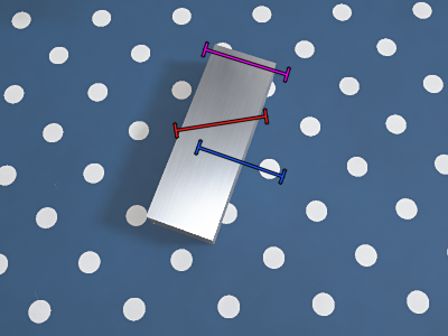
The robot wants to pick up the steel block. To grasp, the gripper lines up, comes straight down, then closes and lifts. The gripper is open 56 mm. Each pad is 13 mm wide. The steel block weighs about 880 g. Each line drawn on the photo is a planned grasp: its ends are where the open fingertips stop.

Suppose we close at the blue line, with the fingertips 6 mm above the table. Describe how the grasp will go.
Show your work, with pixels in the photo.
Open fingertips: (198, 147) and (282, 176)
Way in: a finger hits the steel block at (182, 145).
Answer: A finger hits the steel block on the way in.
